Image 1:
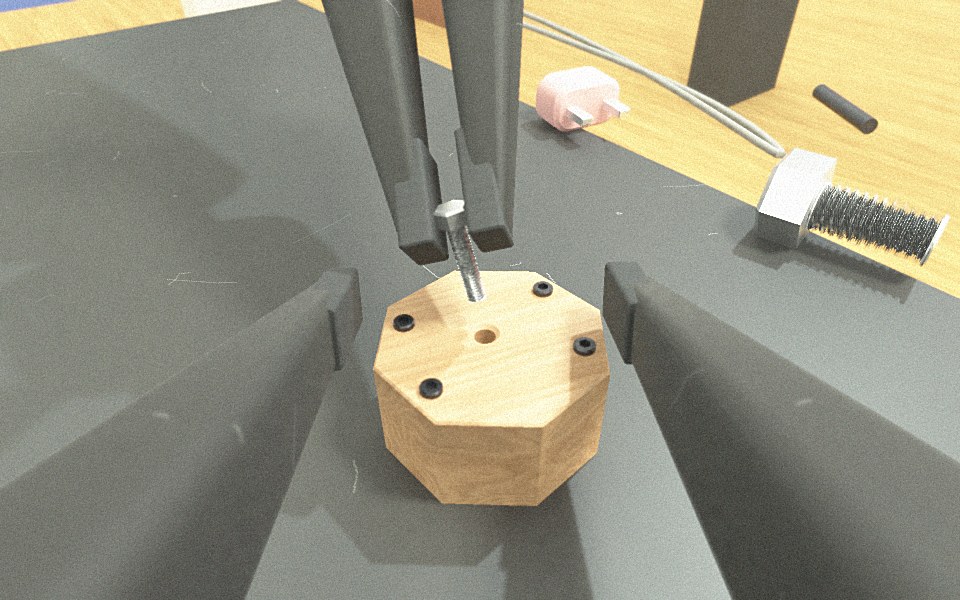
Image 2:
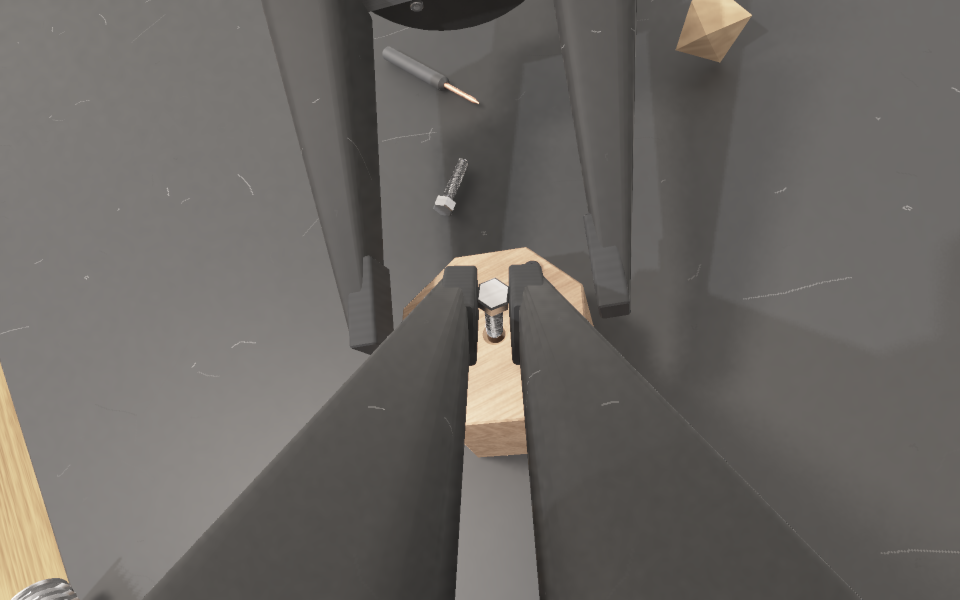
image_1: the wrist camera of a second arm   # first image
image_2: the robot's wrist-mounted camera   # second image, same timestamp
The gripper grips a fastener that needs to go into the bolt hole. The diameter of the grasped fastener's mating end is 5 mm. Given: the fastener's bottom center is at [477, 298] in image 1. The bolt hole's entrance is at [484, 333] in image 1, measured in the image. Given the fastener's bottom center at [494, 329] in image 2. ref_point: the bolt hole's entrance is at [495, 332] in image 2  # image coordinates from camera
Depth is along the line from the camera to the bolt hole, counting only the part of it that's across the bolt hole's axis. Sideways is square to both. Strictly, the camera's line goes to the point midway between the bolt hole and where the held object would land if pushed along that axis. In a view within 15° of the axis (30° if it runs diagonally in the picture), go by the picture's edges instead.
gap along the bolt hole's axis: 8.6 mm
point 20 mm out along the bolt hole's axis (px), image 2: [476, 299]

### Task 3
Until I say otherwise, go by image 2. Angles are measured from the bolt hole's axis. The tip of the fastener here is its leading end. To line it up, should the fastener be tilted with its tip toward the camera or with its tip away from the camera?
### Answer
Tilt it 13° with its tip toward the camera.

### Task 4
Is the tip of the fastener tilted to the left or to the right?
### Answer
The tip is tilted to the left.
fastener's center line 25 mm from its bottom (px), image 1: [450, 209]

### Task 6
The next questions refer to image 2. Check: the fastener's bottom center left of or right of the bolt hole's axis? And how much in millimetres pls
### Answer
right, 0.2 mm
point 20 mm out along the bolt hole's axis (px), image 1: [484, 271]
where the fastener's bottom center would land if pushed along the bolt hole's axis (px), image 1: [477, 323]
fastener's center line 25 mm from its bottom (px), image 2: [493, 294]

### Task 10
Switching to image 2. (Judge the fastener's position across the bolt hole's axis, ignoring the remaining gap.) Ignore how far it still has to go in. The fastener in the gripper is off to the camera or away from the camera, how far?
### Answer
To the camera, 4.2 mm.

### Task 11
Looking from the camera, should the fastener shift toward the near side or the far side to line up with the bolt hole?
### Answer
Far side
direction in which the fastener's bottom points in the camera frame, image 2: [0.02, 0.39, 0.92]
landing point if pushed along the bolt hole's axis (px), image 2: [501, 343]

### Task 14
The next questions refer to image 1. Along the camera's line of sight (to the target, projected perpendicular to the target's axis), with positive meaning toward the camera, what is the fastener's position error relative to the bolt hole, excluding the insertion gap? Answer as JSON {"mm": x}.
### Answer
{"mm": -3.8}

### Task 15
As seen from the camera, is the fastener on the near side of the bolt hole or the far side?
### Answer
far
